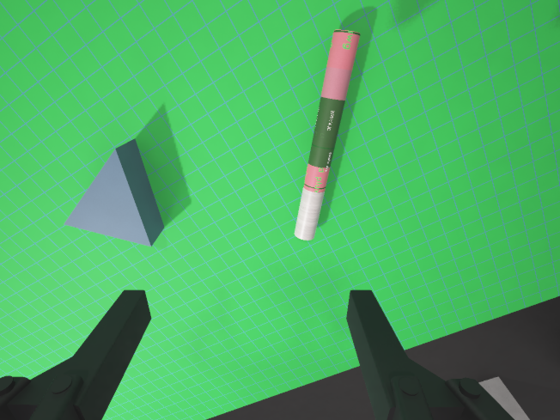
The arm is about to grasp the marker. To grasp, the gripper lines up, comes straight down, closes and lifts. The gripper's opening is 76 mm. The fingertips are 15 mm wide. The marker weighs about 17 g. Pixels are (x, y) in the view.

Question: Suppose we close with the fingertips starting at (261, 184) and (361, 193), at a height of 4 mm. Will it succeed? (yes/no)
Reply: yes
